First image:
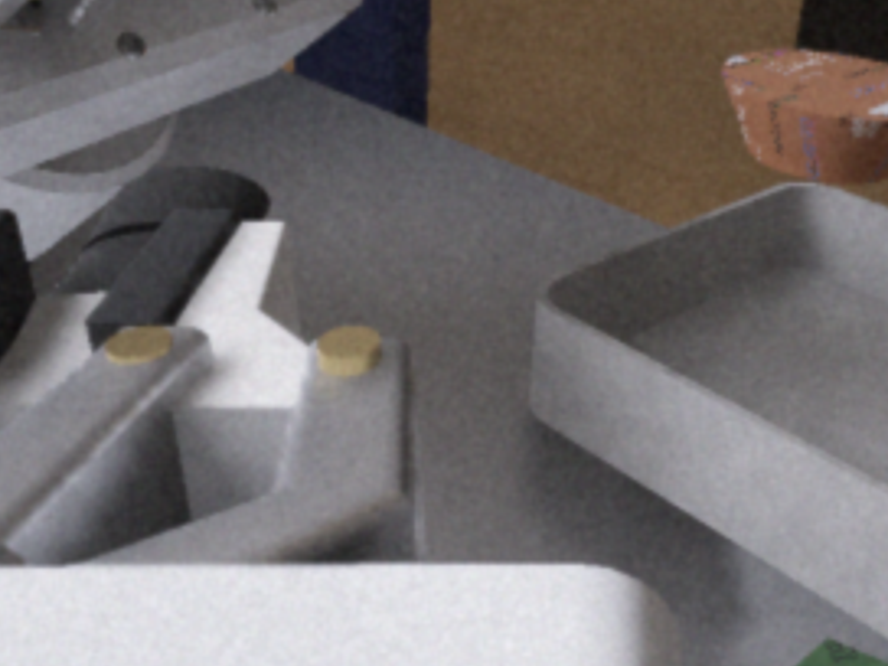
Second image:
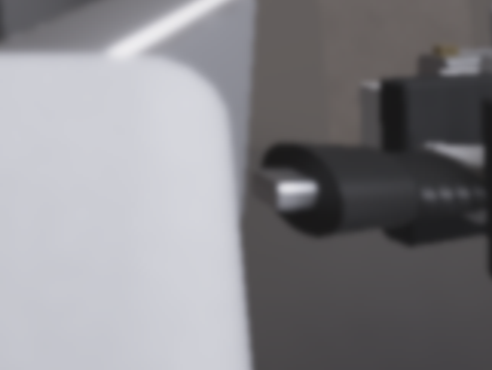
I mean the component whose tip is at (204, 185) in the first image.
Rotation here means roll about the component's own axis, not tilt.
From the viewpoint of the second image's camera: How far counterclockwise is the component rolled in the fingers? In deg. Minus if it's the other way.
-5
